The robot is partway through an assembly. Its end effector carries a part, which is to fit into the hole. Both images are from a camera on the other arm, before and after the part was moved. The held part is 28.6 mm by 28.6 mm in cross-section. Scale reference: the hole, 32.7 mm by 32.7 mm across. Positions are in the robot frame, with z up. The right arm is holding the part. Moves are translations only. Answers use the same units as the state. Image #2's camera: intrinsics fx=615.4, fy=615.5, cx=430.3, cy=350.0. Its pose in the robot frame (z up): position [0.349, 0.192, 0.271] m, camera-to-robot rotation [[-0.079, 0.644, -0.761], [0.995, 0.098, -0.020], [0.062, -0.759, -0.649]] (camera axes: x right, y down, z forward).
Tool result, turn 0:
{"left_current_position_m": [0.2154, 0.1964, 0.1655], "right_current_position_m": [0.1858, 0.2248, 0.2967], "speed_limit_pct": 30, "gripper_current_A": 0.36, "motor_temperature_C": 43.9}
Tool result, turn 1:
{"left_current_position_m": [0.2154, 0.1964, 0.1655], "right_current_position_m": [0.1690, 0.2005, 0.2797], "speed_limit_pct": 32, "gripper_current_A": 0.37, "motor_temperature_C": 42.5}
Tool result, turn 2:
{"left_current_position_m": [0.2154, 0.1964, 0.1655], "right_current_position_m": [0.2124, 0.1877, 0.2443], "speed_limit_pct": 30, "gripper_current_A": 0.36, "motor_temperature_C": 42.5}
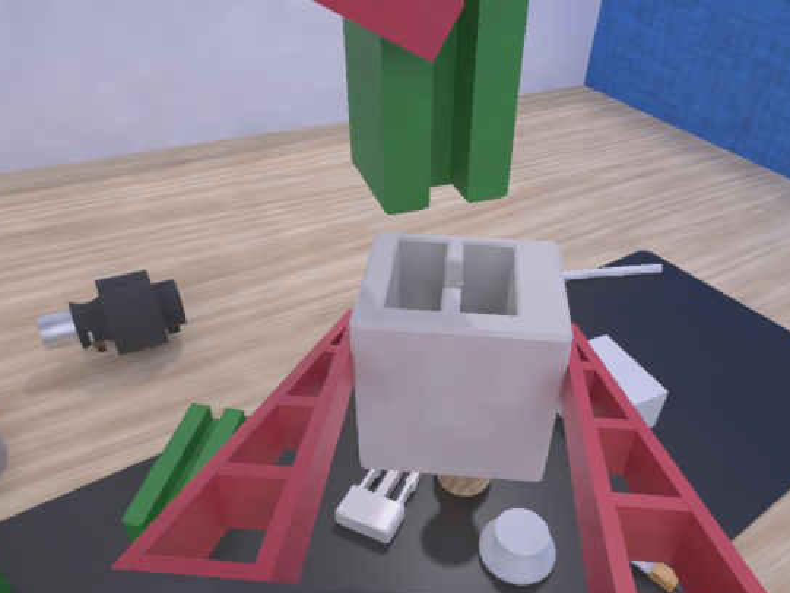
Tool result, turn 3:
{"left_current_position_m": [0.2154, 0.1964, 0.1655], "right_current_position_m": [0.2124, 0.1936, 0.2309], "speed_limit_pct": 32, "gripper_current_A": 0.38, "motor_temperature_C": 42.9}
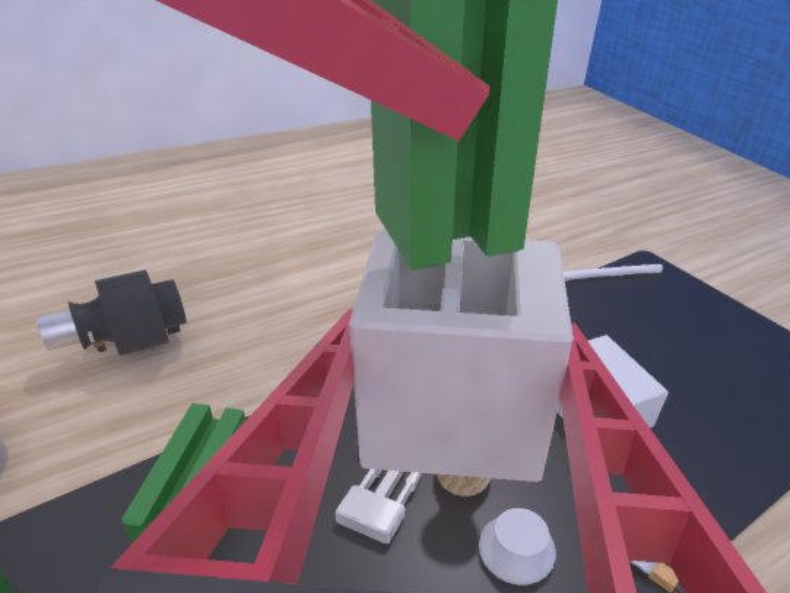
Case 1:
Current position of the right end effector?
[0.2124, 0.1936, 0.2309]

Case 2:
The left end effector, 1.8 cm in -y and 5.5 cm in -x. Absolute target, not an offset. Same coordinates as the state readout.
[0.1604, 0.1784, 0.1655]

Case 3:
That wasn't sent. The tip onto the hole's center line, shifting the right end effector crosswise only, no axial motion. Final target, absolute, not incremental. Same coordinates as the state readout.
[0.2124, 0.1959, 0.2310]

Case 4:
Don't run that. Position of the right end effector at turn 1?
[0.1690, 0.2005, 0.2797]
